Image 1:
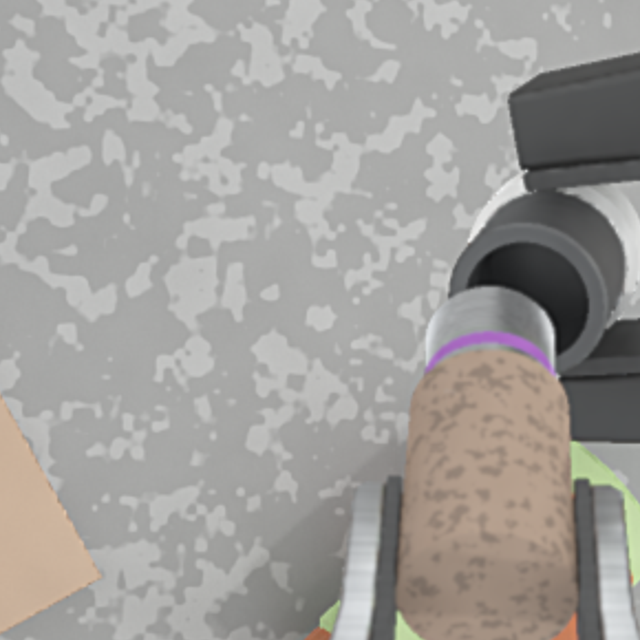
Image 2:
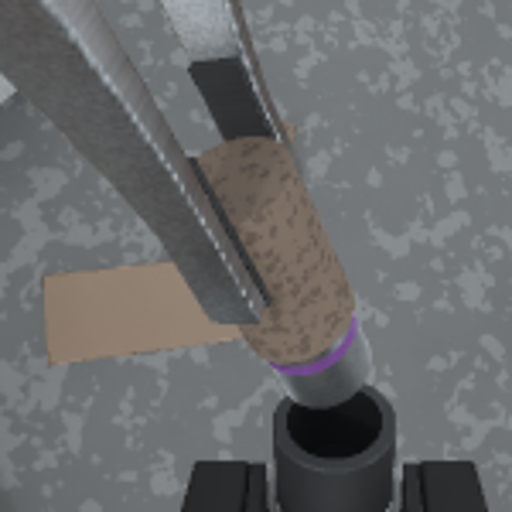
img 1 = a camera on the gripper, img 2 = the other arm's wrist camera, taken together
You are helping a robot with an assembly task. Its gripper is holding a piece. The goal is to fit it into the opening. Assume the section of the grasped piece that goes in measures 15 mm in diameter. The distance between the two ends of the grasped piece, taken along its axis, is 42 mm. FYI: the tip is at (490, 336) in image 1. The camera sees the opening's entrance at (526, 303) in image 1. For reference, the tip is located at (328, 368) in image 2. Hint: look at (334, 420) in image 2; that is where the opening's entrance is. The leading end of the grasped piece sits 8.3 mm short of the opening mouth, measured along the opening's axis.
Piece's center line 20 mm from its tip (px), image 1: (488, 448)
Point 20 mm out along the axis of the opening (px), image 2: (334, 324)
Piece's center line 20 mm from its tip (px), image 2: (285, 288)
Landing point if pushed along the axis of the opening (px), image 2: (328, 406)
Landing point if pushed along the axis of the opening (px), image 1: (505, 313)

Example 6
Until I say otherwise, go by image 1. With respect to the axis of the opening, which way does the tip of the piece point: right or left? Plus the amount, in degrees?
12 deg left

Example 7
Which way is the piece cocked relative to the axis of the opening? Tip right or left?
Left

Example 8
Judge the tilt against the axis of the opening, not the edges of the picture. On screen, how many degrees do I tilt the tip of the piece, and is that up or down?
16°, down

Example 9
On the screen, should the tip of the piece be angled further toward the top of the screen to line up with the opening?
No

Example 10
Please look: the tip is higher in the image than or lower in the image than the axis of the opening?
Lower

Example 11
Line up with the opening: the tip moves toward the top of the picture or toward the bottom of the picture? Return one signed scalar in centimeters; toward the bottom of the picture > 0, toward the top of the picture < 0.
-0.15

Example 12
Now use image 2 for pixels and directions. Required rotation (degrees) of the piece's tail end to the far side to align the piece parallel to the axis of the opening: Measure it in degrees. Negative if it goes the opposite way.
9

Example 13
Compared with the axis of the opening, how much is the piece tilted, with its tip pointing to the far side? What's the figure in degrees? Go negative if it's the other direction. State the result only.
9
